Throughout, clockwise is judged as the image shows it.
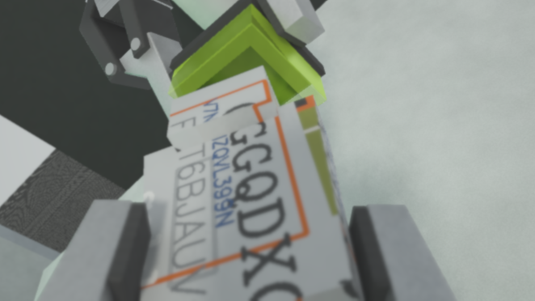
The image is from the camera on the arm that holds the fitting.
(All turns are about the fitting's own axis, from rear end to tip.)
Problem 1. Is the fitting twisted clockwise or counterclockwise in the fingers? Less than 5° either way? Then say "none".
Counterclockwise
